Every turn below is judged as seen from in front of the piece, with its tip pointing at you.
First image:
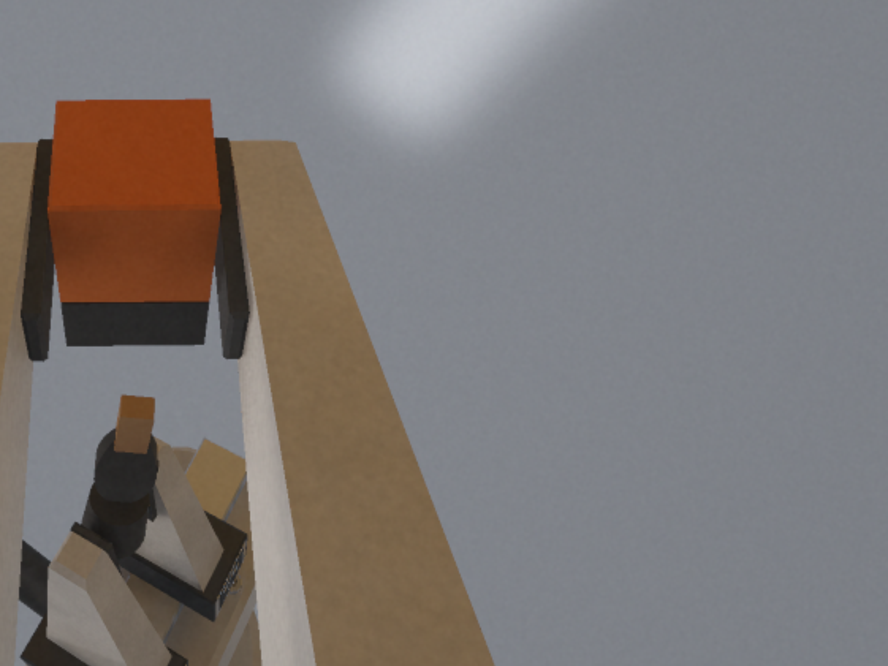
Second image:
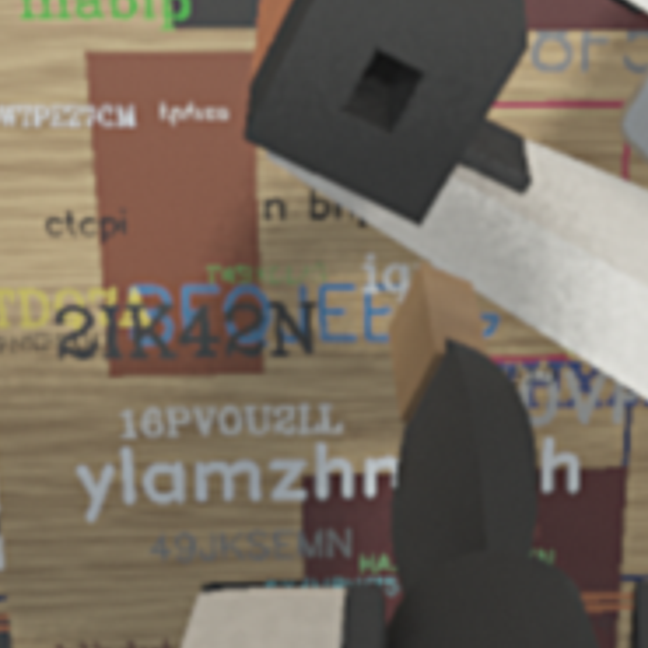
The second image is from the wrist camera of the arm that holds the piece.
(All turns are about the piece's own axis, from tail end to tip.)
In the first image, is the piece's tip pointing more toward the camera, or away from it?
Toward

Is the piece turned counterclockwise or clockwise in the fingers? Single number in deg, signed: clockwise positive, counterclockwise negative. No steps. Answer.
-27

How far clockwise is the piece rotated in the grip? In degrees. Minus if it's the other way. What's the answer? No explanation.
-27
